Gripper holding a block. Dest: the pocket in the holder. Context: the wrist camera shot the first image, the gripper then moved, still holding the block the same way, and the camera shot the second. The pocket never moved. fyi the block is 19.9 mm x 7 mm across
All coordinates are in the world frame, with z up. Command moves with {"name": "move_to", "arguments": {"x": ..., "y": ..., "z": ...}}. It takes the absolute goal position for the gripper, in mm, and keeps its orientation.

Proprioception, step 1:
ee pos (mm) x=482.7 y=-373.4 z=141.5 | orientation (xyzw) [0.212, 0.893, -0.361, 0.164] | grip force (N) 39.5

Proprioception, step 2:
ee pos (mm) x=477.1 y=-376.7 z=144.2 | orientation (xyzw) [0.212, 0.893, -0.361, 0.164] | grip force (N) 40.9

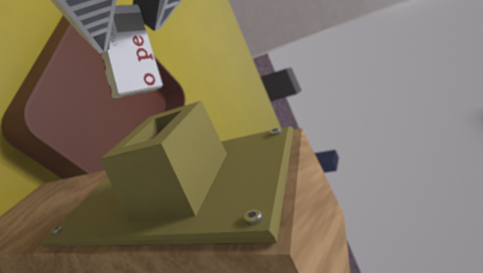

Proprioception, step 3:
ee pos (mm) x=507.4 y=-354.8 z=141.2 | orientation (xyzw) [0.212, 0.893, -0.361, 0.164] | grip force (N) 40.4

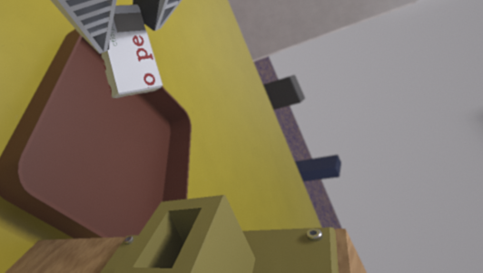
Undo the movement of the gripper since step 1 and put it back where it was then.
{"name": "move_to", "arguments": {"x": 482.7, "y": -373.4, "z": 141.5}}
